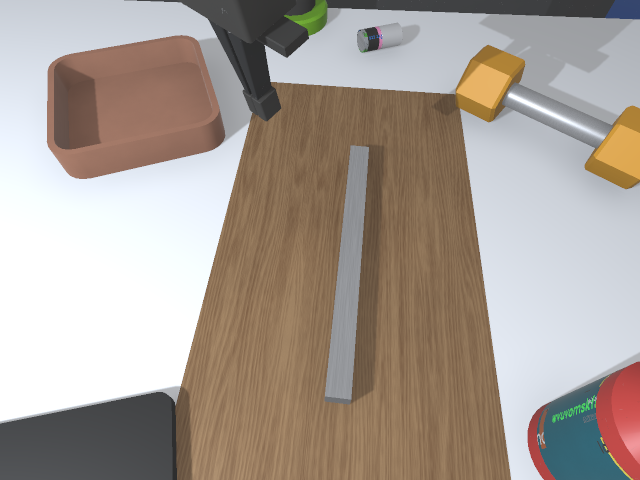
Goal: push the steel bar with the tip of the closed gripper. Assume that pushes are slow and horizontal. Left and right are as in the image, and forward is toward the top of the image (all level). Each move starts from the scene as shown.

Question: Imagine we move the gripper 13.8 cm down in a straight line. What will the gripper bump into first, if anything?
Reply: The table

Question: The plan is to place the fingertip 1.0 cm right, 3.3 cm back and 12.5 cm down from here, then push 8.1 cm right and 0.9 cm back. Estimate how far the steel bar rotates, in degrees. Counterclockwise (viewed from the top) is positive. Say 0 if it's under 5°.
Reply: 22

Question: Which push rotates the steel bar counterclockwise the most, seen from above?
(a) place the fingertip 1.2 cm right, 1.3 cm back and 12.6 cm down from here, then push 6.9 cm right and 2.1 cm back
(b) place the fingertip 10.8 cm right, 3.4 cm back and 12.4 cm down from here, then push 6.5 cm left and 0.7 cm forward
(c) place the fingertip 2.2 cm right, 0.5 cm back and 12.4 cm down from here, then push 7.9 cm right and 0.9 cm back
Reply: (b)

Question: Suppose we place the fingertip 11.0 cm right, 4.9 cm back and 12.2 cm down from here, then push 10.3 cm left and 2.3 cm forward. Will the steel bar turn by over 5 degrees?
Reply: Yes

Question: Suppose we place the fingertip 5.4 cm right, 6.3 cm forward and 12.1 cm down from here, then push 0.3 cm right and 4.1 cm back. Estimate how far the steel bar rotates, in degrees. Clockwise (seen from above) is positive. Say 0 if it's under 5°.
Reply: 0
